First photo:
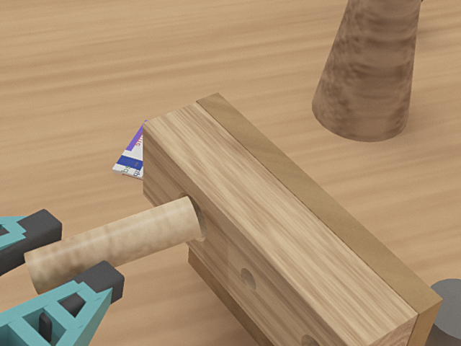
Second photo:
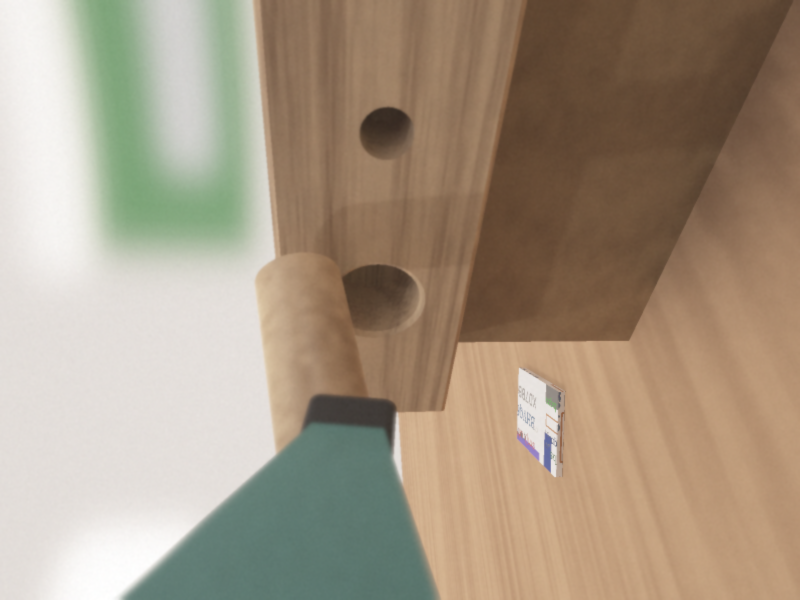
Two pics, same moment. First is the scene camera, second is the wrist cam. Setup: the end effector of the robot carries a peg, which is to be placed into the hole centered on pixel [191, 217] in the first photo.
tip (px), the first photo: (193, 216)
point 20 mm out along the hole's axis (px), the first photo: (126, 247)
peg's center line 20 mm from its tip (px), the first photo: (116, 243)
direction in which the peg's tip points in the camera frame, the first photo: [0.93, -0.32, 0.18]
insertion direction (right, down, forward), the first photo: [0.81, -0.36, 0.47]
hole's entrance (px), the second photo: (376, 302)
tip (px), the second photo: (298, 280)
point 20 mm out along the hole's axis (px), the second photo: (386, 414)
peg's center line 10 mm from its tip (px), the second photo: (310, 349)
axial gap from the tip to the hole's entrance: 0.5 cm
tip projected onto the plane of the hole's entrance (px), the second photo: (300, 255)
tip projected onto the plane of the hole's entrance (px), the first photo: (211, 208)

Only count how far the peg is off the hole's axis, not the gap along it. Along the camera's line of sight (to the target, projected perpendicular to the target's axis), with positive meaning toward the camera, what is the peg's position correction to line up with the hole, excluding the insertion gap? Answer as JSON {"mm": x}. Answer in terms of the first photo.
{"mm": -13}

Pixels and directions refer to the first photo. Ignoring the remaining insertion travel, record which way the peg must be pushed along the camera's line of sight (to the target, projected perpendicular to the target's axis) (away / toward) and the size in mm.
Away, 13 mm

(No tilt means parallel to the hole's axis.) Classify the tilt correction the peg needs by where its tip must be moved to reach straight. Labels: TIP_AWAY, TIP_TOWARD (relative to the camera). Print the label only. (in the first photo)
TIP_AWAY

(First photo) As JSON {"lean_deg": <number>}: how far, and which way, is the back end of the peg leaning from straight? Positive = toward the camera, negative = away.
{"lean_deg": -17}

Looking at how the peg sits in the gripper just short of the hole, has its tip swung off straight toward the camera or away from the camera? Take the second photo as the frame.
Its tip has swung 15° toward the camera.

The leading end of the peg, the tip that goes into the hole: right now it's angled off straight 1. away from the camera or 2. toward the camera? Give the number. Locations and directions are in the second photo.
2
